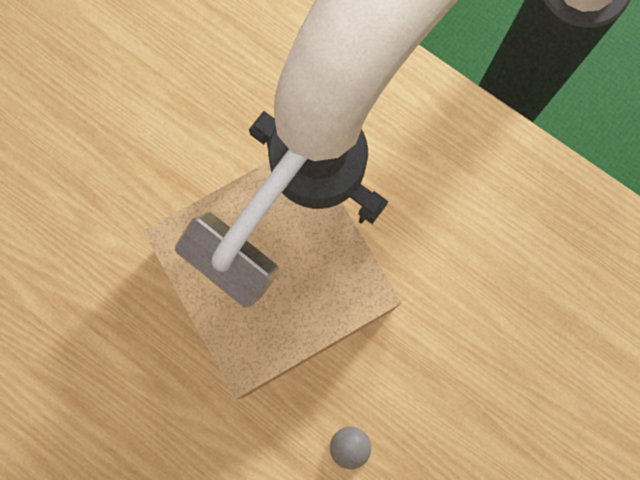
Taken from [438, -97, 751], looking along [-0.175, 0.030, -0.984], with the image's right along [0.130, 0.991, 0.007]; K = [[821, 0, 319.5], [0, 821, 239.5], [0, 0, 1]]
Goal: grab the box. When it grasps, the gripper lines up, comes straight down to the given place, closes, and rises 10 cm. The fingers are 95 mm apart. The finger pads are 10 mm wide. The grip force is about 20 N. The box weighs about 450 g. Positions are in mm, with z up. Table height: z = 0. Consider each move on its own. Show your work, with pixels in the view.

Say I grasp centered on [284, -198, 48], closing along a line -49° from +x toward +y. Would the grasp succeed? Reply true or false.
Open fingertips: [139, 266] and [213, 186]
Their height above the table: 48 mm
Way in: clear.
The fingers overlap it by 24 mm from their tips.
They meet a corner or a slope.
That's too steep for friction to hold.
Answer: false

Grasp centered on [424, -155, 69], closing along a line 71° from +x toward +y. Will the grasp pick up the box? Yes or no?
Open fingertips: [186, 368] and [299, 393]
Their height above the table: 69 mm
Way in: clear.
The fingers overlap it by 3 mm from their tips.
They meet a corner or a slope.
That's too steep for friction to hold.
Answer: No
